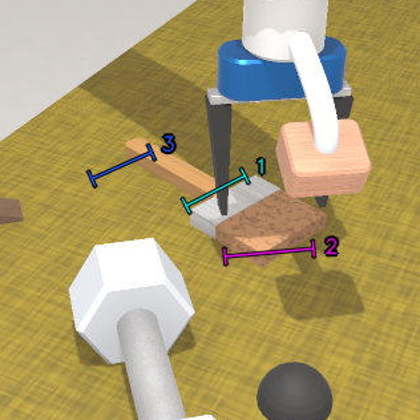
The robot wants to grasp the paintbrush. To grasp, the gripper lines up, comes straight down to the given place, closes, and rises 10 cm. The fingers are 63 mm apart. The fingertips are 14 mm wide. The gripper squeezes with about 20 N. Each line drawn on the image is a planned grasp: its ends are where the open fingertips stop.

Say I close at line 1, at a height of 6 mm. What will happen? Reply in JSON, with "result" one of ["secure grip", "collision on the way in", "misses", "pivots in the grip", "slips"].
{"result": "secure grip"}
